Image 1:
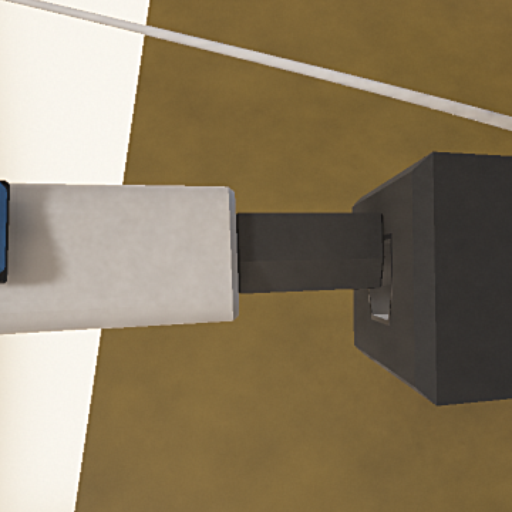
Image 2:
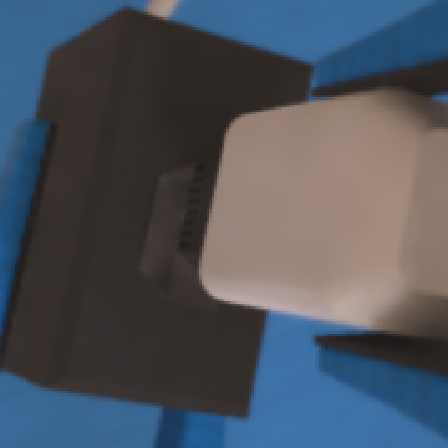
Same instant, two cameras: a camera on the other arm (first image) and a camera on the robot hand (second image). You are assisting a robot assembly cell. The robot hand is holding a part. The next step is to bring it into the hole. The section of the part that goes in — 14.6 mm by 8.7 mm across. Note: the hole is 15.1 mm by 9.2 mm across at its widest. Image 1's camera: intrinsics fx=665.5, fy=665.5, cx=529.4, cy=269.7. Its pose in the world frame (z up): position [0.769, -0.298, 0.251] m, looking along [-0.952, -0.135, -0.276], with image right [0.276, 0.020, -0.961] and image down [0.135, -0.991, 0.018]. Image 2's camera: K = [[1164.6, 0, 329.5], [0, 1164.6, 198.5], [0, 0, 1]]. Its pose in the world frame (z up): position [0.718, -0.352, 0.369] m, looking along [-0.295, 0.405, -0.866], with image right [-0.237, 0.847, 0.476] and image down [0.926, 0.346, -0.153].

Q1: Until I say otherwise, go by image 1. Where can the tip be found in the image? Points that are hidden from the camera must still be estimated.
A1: (371, 252)

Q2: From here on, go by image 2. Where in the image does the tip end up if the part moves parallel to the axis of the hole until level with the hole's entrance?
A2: (219, 214)

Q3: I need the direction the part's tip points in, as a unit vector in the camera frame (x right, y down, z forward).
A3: [-0.44, 0.01, 0.90]

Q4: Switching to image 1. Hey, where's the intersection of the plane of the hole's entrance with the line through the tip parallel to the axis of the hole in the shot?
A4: (374, 252)

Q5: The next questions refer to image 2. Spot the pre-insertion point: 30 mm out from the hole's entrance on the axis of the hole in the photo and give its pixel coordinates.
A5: (305, 228)

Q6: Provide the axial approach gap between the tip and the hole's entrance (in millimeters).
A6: 0.4 mm

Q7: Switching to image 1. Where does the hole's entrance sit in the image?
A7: (379, 279)

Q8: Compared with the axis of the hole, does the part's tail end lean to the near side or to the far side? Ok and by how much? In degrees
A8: Near side, 2 degrees

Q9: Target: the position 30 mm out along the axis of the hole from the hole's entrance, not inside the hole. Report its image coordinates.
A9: (88, 285)

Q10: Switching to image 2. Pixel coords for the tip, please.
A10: (220, 214)

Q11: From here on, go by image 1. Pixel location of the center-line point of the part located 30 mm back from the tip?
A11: (87, 258)

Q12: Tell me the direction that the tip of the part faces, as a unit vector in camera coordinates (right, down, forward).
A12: [0.91, -0.03, 0.42]

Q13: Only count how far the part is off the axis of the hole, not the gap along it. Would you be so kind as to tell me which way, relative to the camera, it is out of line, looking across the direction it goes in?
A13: Away from the camera

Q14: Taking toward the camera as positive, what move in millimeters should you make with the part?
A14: 2.7 mm

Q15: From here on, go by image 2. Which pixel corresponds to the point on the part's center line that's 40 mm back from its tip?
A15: (391, 215)

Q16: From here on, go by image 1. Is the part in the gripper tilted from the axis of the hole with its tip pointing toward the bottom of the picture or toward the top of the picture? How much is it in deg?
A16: Up, 1 degree

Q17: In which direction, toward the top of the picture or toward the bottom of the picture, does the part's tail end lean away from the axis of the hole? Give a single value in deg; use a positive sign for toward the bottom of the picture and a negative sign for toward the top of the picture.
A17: +1

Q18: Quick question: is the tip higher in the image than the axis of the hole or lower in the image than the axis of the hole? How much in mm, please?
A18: Higher, 3.3 mm

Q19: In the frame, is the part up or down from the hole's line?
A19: It's up from the line in the frame.

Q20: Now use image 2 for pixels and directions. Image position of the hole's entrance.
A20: (188, 231)

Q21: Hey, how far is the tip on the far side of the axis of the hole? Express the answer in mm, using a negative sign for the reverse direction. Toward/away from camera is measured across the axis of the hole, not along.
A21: +3.9

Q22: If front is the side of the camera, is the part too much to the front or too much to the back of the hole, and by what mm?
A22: Too much to the back, 3.9 mm.
